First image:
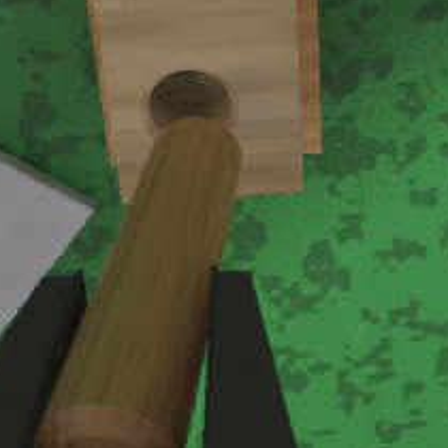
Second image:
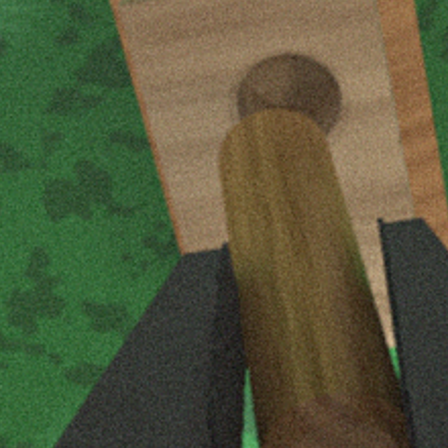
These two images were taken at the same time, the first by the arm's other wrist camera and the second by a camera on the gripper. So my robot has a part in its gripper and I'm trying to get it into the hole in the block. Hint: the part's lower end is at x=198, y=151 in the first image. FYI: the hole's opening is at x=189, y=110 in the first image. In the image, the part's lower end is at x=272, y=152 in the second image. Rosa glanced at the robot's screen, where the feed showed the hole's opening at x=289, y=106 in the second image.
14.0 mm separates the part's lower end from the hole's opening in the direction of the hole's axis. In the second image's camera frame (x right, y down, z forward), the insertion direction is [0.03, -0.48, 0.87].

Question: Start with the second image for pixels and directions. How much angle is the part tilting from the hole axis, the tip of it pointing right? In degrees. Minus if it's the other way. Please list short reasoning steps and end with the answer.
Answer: Tip at x=272, y=152
50 mm back along its center line: x=322, y=378
If it were straight, that would be at x=262, y=368
The difference has a component of 60.5 px right
At about 9.4 px/mm, that's 60.5 / 9.4 = 6.4 mm
Its tail end leans asin(6.4 / 50) = 7° that way, so its tip points left
So: -7
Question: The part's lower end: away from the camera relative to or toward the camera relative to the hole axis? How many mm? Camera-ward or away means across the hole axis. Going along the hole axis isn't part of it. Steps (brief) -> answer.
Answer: The second image: tip at x=272, y=152, hole at x=289, y=106
The first image: tip at x=198, y=151, hole at x=189, y=110
Let g be the gap along the axis, d the offset away from the second image's camera, and s the offset to the right in the second image
s ≈ -2.1 mm
In the second image it looks 6.5 mm out along the axis: 0.43 g + 0.9 d + 0.01 s = 6.5
In the first image it looks 6.8 mm out along the axis: 0.51 g - 0.86 d - 0.07 s = 6.8
Solving: g = 14.0 mm, d = 0.6 mm
So: 0.6 mm away
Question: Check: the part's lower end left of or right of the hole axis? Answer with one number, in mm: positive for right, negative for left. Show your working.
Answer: Tip at x=272, y=152, hole at x=289, y=106
Gap along the axis ≈ 14.0 mm
Pushed straight in, it lands at x=274, y=109
Its miss has a component of 14.1 px left
Scale that way ≈ 6.71 px/mm
Offset = 14.1 / 6.71 = 2.1 mm
So: -2.1
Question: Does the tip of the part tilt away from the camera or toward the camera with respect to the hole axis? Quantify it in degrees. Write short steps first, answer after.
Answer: Tip at x=272, y=152
50 mm back along its center line: x=322, y=378
If it were straight, that would be at x=262, y=368
The difference has a component of 9.7 px away from the camera
At about 7.59 px/mm, that's 9.7 / 7.59 = 1.3 mm
Its tail end leans asin(1.3 / 50) = 1° that way, so its tip points toward the camera
So: 1 degree toward
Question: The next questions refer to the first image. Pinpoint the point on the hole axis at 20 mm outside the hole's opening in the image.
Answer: x=184, y=172
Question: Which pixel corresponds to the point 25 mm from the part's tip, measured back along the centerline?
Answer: x=172, y=240
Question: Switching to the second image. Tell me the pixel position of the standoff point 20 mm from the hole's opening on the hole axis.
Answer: x=287, y=169
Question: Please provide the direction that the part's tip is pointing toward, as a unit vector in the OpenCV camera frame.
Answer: [-0.10, -0.51, 0.86]
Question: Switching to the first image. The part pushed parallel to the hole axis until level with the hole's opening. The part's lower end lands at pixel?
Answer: x=201, y=109
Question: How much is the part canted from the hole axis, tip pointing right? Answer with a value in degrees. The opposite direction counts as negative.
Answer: 7
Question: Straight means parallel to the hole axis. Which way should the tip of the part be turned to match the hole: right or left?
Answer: Left
